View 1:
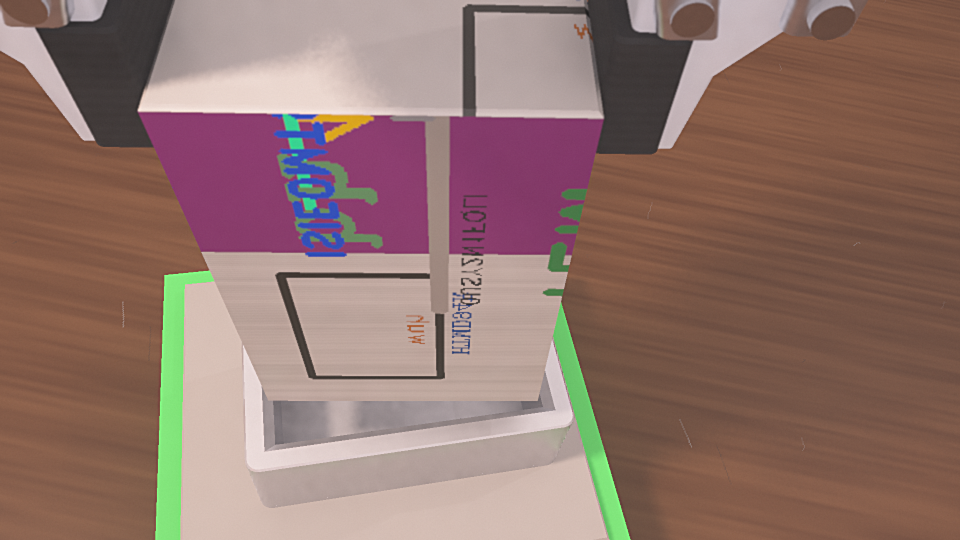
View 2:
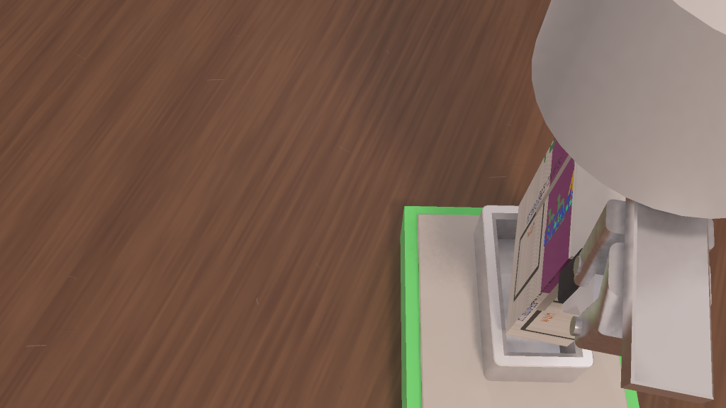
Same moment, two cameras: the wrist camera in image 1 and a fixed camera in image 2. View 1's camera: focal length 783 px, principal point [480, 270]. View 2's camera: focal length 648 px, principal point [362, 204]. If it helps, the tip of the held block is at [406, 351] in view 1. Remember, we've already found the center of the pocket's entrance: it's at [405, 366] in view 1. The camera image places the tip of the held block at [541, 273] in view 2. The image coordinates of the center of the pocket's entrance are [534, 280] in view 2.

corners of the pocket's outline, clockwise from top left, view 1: [268, 331], [518, 302], [544, 403], [274, 441]
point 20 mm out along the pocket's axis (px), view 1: [406, 320]
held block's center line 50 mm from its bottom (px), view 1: [392, 204]
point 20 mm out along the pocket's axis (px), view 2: [547, 260]
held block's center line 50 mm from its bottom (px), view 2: [581, 221]
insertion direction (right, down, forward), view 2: [-0.01, 0.48, 0.88]
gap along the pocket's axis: 8.0 mm
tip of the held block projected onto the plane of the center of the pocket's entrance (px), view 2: [536, 280]
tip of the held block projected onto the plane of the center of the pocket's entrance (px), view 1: [405, 369]

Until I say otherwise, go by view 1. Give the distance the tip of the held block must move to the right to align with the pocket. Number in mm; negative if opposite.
-0.1

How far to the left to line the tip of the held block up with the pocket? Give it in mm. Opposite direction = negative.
0.1

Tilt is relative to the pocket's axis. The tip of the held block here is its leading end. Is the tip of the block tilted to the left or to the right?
The tip is tilted to the right.

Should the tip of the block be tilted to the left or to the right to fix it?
The tip should be tilted to the left.

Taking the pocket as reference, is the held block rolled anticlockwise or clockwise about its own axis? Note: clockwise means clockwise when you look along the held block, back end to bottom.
clockwise

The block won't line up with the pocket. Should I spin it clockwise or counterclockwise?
Spin it 10° counterclockwise.

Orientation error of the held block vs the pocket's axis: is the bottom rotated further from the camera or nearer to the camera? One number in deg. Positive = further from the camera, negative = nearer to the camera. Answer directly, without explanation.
1

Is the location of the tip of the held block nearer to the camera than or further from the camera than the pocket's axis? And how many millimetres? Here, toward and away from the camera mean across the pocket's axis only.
nearer, 0.6 mm

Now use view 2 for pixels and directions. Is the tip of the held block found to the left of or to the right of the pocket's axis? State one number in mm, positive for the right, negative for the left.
0.6
